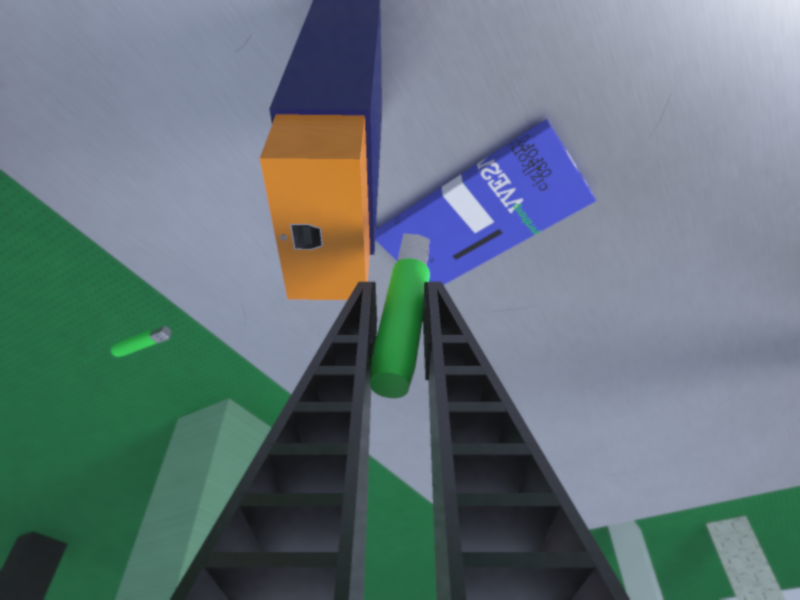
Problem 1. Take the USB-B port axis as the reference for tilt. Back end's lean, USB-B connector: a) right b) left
b
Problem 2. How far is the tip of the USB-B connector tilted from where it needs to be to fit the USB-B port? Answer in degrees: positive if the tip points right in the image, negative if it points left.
+8°
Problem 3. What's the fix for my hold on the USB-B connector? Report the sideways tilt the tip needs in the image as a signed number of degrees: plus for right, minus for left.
-8°
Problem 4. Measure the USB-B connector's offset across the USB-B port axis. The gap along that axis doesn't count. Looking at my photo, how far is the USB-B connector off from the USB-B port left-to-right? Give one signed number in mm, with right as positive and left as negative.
+31 mm
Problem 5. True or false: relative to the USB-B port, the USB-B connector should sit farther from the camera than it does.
True
